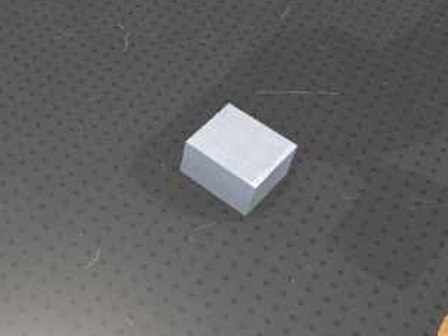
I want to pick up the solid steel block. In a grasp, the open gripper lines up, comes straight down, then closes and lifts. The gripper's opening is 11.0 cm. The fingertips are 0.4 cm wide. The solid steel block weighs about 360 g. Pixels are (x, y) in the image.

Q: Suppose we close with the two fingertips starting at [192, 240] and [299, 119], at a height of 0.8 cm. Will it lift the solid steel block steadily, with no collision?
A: Yes.
